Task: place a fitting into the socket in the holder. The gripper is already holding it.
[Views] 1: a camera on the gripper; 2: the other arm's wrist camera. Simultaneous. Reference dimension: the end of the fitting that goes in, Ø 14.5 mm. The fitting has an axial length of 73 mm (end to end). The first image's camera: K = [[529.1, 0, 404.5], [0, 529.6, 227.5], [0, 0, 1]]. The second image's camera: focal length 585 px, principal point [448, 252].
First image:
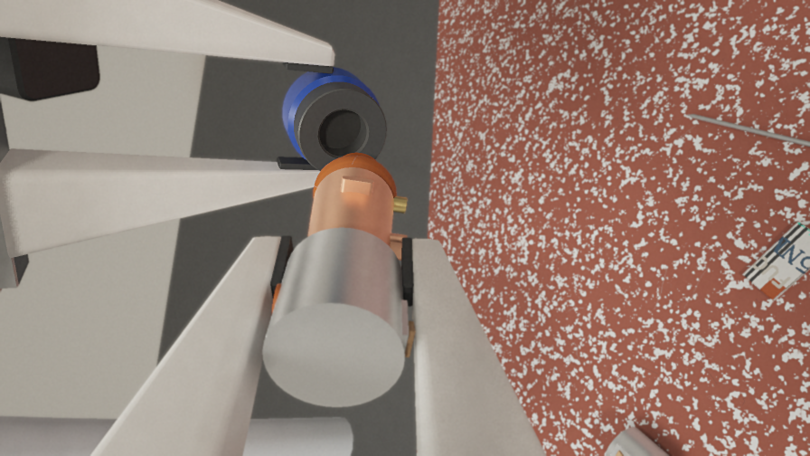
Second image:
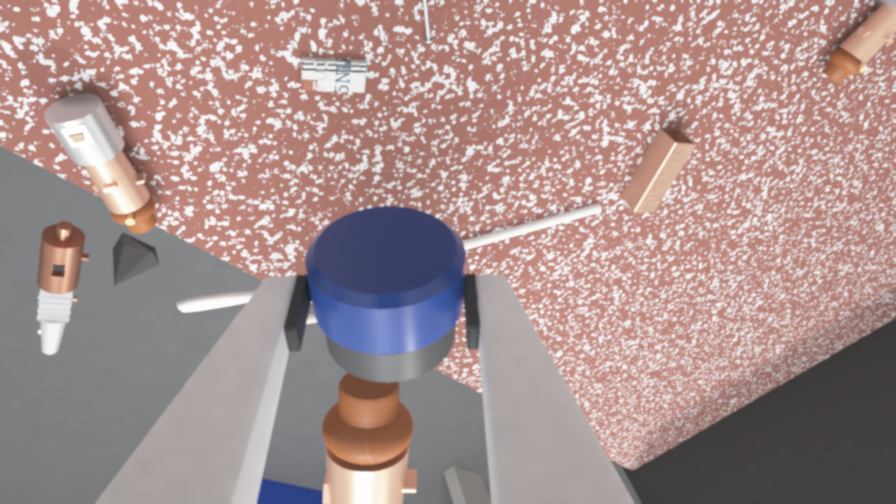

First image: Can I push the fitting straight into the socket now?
Not yet. Tilt the fitting's back end 18 degrees to the right, pivoting on its tip. Move the fitting 0.6 mm to the right and 6.1 mm toward the top of the picture. Then push it straight in.
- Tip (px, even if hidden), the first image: [357, 175]
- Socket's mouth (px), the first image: [343, 134]
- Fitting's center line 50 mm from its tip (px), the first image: [344, 278]
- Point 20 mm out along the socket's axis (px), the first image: [361, 158]
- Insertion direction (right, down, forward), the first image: [-0.33, -0.47, 0.81]
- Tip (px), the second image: [369, 382]
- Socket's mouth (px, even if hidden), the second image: [391, 332]
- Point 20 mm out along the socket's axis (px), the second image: [395, 389]
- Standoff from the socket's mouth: 17.7 mm
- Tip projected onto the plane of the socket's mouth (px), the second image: [363, 331]
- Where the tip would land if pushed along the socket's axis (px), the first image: [343, 152]
